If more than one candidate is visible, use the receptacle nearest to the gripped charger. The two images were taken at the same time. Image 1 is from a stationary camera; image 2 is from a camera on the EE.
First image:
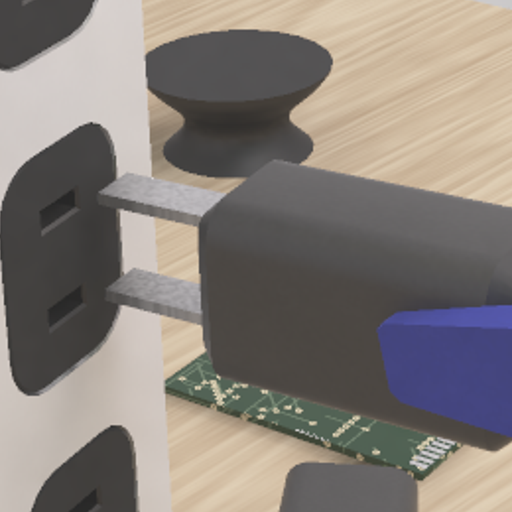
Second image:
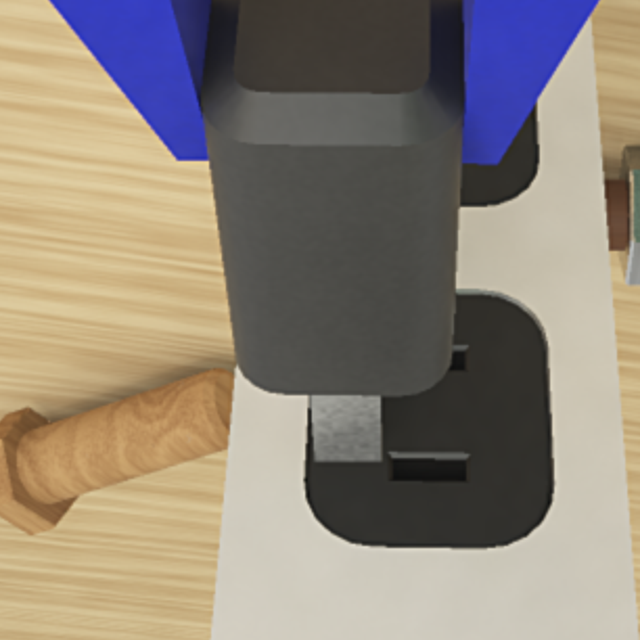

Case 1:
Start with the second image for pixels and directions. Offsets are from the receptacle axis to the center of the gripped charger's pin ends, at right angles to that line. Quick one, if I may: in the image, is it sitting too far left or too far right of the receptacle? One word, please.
left
